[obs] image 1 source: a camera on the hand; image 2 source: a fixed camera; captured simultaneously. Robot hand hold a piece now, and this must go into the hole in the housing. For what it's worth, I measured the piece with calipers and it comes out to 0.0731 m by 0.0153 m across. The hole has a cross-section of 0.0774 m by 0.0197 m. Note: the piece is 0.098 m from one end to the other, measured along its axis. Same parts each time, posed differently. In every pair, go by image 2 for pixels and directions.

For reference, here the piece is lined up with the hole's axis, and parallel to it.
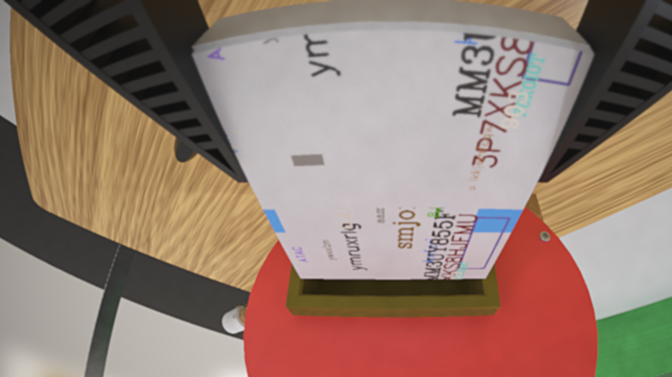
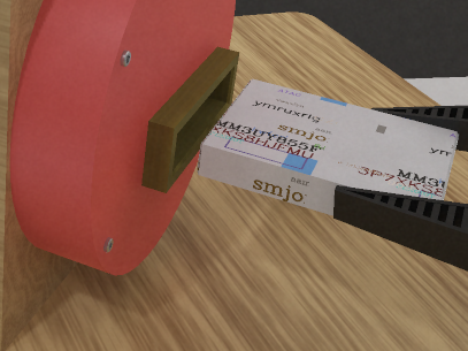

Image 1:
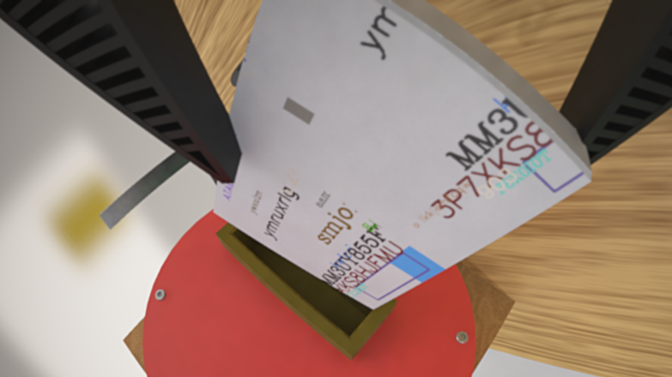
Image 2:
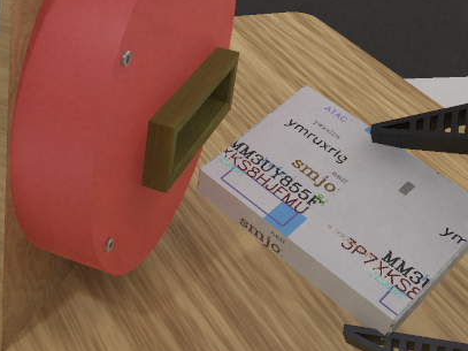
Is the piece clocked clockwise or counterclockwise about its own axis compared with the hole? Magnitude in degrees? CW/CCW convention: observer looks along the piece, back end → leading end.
Counterclockwise, 18°
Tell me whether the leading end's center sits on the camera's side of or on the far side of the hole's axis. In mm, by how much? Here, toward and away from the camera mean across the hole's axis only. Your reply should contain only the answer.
Camera's side, 4.7 mm
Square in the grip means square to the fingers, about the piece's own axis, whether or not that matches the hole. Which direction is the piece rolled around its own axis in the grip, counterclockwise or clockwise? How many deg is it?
Clockwise, 20°
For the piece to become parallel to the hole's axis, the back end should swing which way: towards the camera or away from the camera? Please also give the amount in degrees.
Away, 11°
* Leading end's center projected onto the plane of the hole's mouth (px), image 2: (201, 121)
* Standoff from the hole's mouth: 23.7 mm

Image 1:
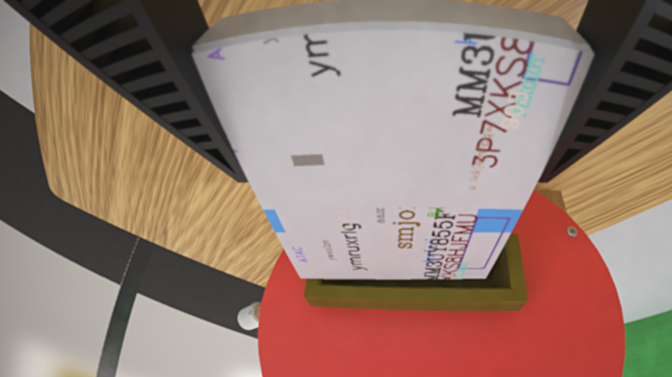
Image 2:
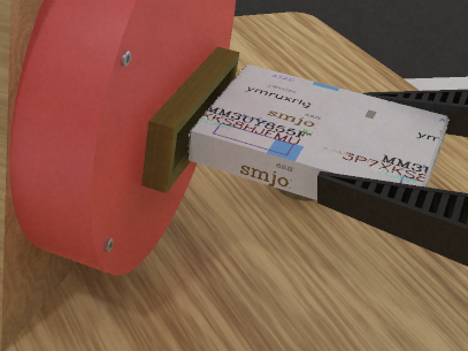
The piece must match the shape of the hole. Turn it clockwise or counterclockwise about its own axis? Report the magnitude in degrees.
Clockwise, 3°
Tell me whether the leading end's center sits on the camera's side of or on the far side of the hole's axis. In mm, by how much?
Far side, 7.9 mm
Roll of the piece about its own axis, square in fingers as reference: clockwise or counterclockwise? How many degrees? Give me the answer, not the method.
0°
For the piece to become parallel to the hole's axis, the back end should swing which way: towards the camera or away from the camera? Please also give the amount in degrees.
Away, 2°
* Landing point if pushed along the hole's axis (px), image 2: (212, 107)
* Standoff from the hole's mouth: 2.5 mm

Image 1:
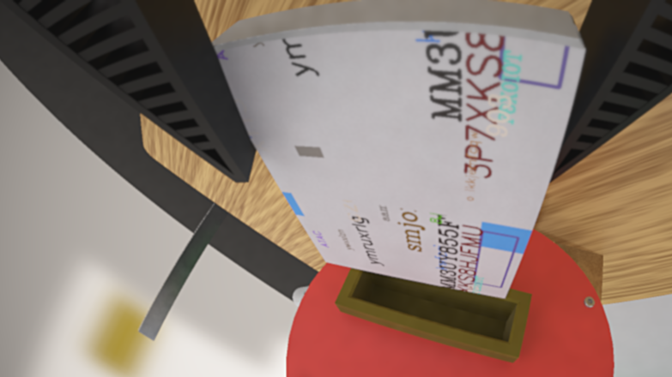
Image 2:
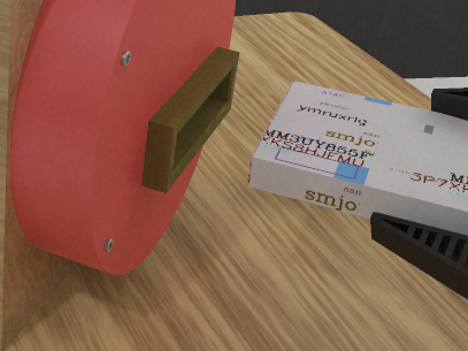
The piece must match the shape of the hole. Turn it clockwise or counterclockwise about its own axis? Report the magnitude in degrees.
Clockwise, 4°
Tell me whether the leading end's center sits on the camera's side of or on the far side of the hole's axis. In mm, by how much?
Far side, 7.2 mm
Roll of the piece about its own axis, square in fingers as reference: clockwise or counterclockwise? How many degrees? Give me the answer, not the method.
Clockwise, 16°
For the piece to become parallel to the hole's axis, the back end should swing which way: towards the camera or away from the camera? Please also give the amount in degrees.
0°
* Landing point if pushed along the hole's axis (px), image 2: (210, 113)
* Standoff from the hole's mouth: 29.2 mm

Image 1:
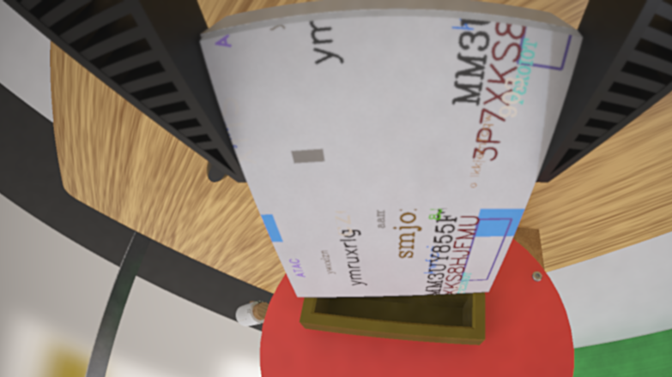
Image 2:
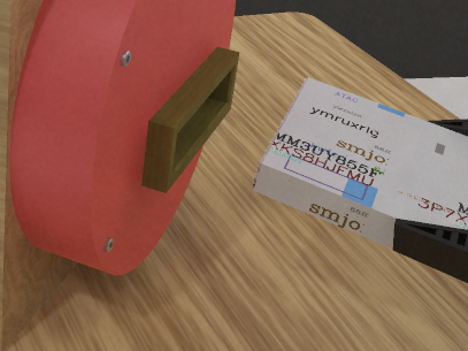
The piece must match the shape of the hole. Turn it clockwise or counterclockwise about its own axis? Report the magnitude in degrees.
Clockwise, 7°
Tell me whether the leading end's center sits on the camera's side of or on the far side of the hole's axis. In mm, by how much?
Camera's side, 1.6 mm
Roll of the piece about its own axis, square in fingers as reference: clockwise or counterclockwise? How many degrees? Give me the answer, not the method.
Counterclockwise, 2°
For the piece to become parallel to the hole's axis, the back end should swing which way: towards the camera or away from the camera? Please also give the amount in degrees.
Towards, 4°
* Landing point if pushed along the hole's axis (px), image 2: (206, 109)
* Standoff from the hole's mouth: 34.6 mm
